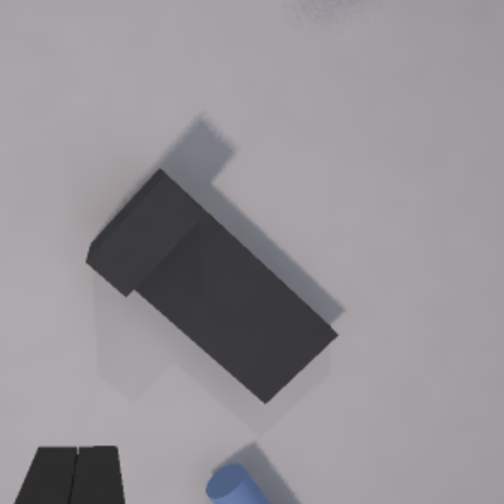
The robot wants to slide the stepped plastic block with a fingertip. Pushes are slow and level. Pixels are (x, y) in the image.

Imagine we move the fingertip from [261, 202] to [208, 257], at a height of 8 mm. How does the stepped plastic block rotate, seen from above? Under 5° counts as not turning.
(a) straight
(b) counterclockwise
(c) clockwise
a
